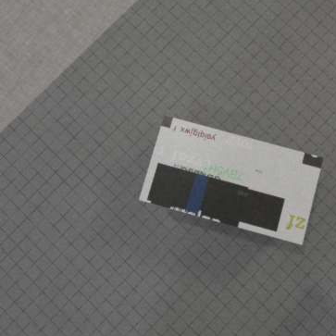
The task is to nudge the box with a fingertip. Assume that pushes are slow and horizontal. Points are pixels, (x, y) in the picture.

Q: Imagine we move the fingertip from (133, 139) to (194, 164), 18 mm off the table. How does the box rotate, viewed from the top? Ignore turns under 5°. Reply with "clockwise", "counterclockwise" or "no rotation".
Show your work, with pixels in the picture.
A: In the picture, it goes mostly right.
The center of mass is at (232, 179).
The push's line passes through the center of mass.
Pushing right, through the center of mass, slides it with almost no turn.
Answer: no rotation
